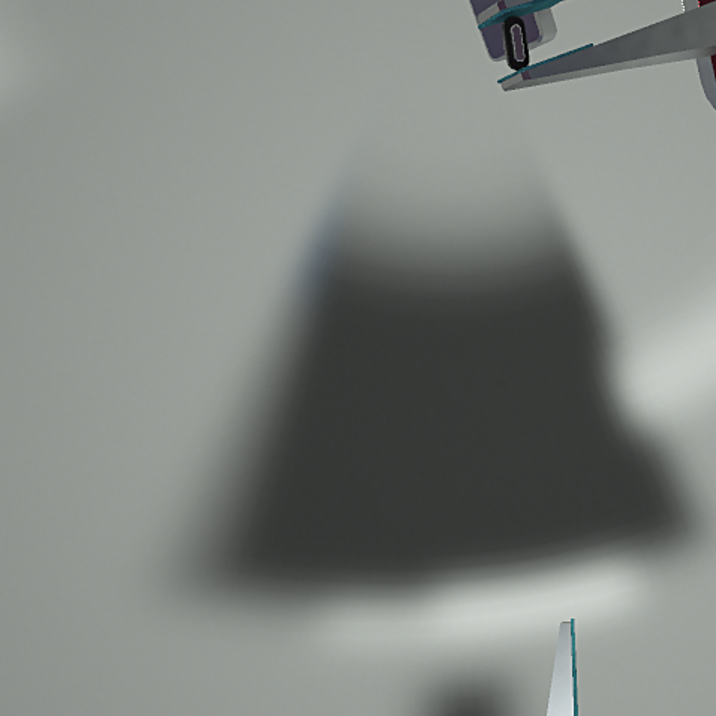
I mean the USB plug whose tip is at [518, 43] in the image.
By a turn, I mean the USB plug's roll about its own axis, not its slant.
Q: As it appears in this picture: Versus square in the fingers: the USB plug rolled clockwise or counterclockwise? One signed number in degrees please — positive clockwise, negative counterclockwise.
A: 12
